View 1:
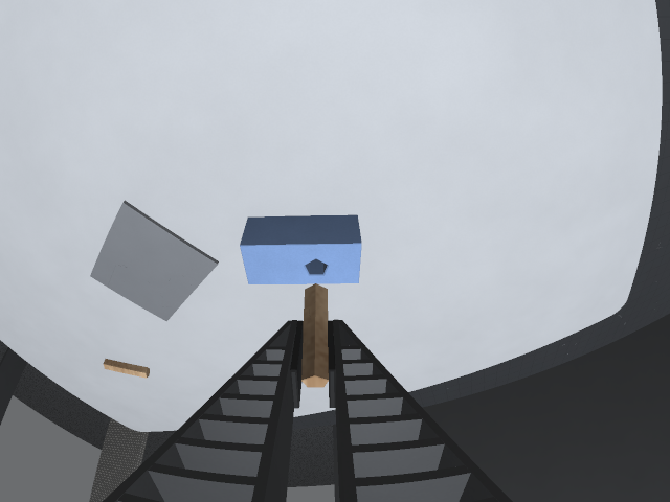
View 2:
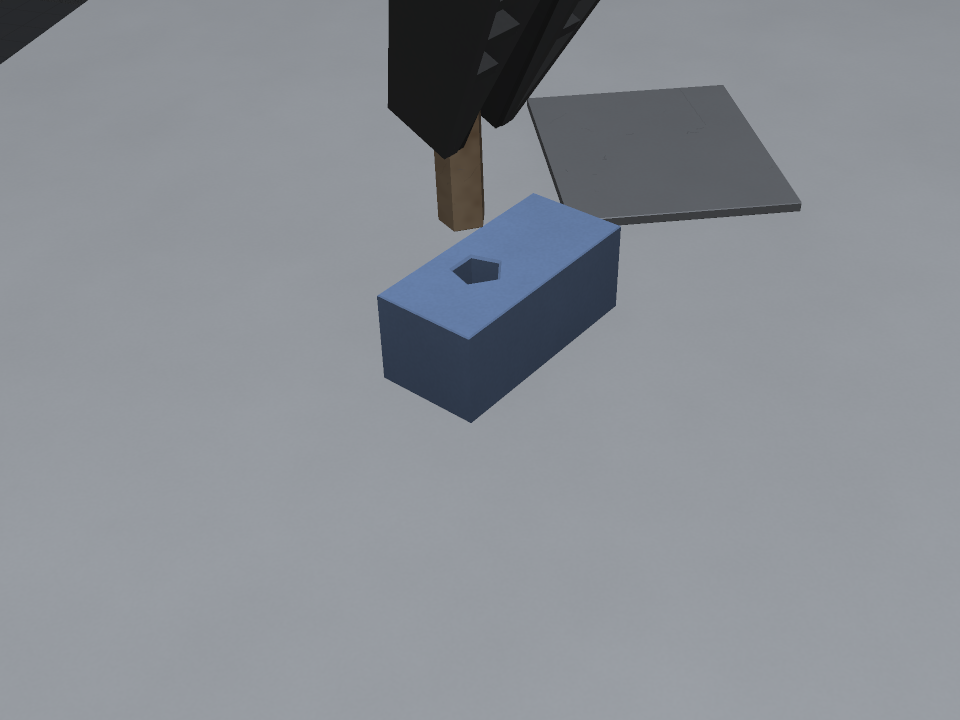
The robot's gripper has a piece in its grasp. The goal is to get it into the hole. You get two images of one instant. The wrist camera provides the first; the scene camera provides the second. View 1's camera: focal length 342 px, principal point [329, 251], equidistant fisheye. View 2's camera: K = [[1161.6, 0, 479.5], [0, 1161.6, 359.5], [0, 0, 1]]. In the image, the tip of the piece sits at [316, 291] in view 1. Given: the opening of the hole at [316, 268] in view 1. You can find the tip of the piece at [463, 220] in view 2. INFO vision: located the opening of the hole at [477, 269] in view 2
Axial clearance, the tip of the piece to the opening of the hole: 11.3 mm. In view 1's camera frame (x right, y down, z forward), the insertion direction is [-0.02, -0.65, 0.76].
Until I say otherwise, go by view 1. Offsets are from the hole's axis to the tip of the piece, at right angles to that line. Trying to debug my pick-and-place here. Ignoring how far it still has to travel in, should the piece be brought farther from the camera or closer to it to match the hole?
Closer

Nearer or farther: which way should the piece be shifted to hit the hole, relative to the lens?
Nearer

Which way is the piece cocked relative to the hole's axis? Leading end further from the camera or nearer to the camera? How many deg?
nearer, 1.5°

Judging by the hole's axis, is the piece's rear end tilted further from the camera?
yes

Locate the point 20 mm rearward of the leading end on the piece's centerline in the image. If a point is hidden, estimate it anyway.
[315, 326]

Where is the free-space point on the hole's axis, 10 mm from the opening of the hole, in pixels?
[316, 283]

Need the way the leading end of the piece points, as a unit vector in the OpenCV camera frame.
[-0.02, -0.67, 0.75]

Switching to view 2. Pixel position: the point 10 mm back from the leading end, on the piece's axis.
[461, 179]

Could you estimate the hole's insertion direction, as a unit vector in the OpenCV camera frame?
[0.02, 0.79, 0.61]

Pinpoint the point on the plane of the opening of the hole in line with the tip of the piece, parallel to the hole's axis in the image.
[464, 263]

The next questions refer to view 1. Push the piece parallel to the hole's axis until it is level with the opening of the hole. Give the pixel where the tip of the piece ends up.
[316, 274]
